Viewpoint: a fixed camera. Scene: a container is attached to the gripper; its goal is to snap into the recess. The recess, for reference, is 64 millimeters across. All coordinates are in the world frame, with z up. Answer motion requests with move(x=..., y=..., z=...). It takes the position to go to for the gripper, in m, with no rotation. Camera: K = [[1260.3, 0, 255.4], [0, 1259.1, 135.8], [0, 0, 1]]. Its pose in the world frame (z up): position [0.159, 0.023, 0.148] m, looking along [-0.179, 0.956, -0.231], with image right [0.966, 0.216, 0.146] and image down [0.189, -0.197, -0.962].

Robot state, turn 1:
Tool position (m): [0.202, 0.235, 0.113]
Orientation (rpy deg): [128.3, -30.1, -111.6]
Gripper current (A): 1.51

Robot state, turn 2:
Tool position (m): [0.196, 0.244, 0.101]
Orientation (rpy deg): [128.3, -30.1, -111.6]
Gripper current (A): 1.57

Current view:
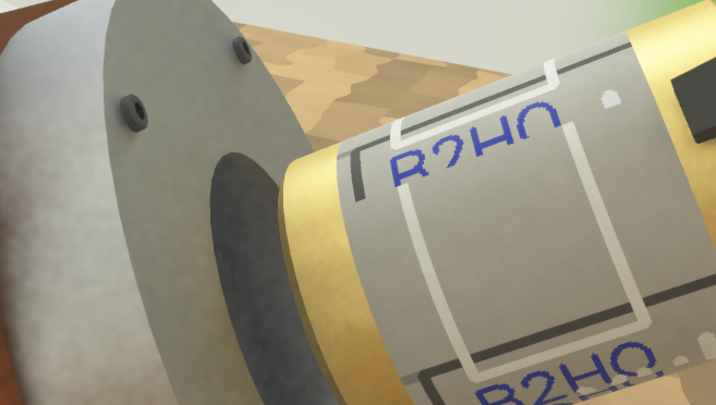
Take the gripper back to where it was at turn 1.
move(x=0.202, y=0.235, z=0.113)
